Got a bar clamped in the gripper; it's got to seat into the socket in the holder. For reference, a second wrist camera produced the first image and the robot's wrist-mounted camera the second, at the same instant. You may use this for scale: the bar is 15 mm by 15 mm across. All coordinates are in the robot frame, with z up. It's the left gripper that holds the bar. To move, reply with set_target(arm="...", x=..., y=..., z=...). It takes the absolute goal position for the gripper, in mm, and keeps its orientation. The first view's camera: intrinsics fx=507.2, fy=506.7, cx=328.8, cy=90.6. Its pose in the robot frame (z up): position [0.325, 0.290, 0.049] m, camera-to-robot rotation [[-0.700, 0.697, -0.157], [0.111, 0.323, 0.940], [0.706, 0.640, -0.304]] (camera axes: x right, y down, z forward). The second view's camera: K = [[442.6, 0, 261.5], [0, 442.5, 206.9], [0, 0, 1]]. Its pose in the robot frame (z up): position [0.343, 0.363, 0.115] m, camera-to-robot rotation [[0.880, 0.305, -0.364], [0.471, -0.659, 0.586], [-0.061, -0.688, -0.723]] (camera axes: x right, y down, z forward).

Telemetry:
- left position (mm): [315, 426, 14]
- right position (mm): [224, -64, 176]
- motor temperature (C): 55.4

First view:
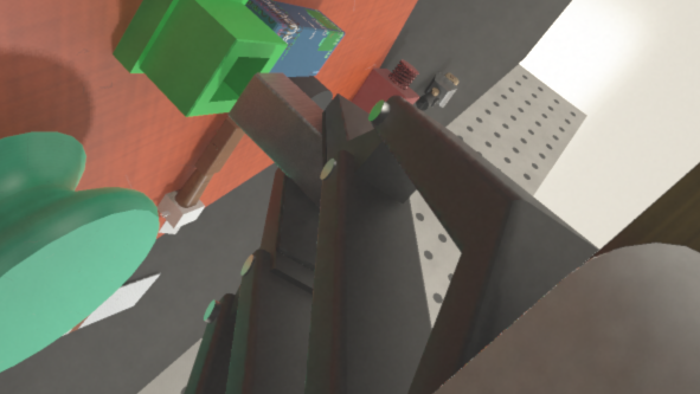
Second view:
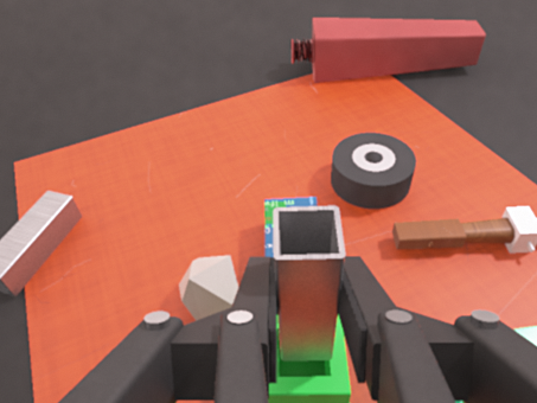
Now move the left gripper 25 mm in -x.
set_target(arm="left", x=290, y=426, z=14)
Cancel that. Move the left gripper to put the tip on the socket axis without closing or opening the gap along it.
set_target(arm="left", x=315, y=424, z=14)
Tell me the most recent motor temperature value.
55.4 C
